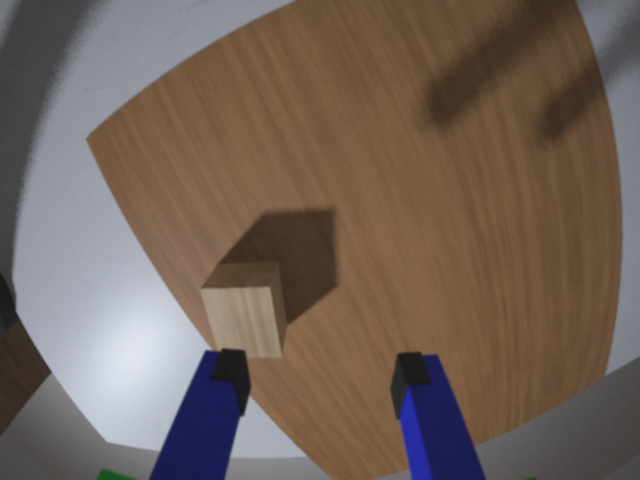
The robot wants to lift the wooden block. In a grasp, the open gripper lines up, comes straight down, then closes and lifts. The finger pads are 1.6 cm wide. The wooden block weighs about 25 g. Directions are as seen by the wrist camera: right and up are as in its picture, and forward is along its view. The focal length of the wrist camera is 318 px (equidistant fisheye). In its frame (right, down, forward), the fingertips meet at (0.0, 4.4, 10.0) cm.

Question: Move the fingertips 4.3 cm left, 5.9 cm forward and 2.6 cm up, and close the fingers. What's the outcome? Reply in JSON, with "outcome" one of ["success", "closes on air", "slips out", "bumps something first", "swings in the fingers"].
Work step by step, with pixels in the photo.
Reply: Open fingertips: (193, 273) and (284, 276)
Their height above the table: 1.2 cm
Way in: clear.
The fingers overlap it by 1.6 cm from their tips.
Width at the pads: 3.5 cm
Once gripped, the pads press on it head-on.
Weight: about 25 g
Center of mass: (247, 310), 1.9 cm horizontally from the middle of where it's gripped
The pads can hold that.
Answer: {"outcome": "success"}
